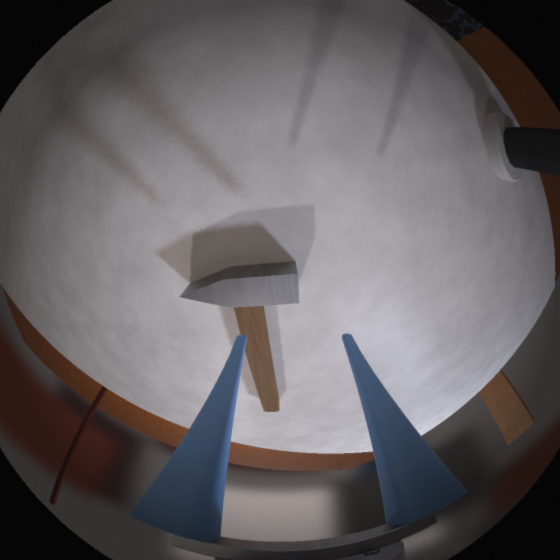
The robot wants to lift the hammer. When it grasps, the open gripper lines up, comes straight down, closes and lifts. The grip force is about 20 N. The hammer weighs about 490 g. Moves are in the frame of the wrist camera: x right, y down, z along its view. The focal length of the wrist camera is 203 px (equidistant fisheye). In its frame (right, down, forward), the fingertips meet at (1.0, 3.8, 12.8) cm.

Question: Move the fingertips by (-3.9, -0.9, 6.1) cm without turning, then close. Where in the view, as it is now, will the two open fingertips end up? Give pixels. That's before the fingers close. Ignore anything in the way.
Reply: (217, 309) and (282, 310)

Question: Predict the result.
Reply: It's held firmly, and lifts cleanly.

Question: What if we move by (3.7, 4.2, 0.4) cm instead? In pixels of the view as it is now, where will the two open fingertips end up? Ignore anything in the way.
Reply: (301, 389) and (380, 381)

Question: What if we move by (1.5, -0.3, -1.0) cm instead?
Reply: (268, 338) and (368, 335)
